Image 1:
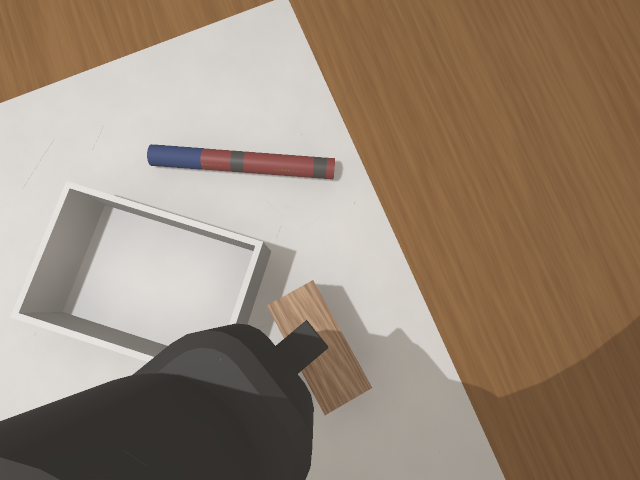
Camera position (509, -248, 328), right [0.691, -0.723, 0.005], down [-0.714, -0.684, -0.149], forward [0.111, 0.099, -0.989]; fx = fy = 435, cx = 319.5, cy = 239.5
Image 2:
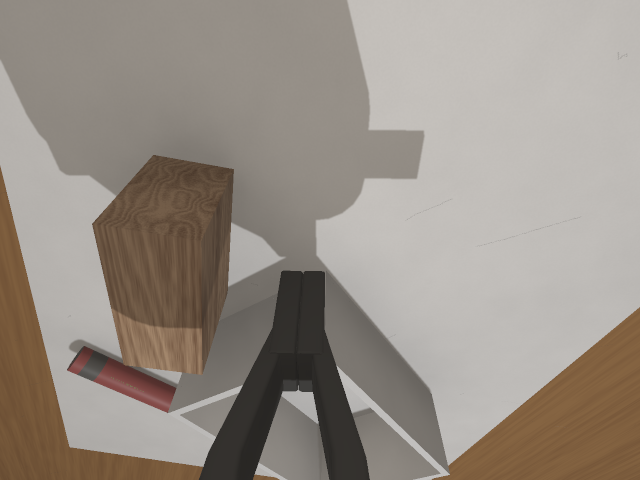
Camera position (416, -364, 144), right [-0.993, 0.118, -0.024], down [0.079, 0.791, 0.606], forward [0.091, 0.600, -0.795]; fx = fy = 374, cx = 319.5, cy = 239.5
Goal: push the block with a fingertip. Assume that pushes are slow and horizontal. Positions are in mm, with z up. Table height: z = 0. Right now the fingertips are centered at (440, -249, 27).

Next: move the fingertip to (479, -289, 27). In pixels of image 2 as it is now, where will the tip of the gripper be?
(186, 224)

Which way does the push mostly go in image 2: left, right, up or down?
left

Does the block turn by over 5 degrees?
Yes.
